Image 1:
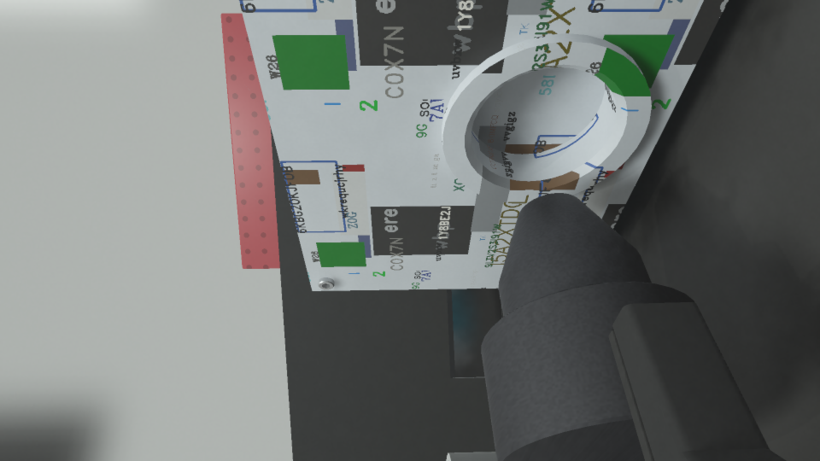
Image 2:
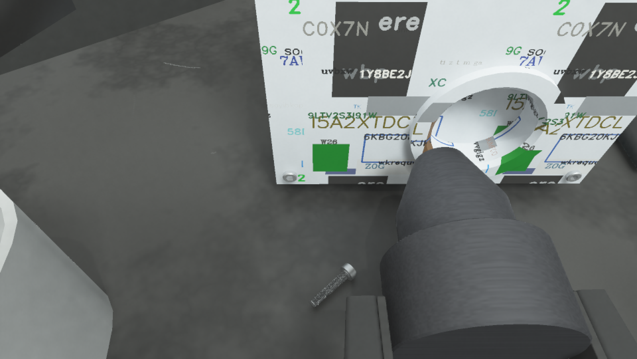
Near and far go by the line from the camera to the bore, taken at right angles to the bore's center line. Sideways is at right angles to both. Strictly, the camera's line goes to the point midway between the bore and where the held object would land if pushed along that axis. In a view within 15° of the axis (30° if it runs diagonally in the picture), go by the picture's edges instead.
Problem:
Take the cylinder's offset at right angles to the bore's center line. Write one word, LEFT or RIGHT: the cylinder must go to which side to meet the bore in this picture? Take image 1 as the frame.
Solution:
RIGHT
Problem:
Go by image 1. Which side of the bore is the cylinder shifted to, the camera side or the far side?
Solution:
The far side, 16.5 mm.
